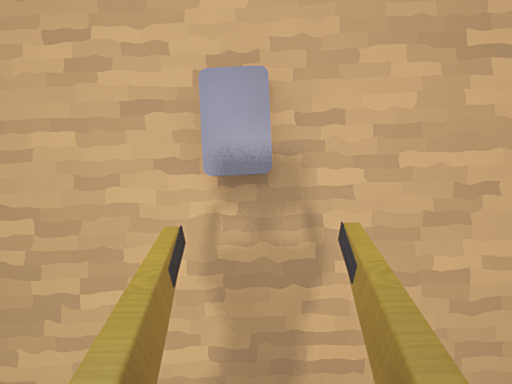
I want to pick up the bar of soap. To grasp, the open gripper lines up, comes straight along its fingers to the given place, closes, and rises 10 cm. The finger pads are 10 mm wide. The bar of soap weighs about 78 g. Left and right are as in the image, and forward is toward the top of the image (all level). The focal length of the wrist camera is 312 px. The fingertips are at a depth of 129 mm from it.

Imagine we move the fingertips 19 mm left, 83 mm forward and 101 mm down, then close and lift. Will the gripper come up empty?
Yes.

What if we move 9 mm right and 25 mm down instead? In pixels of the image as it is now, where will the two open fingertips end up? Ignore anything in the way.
[213, 226] and [344, 223]
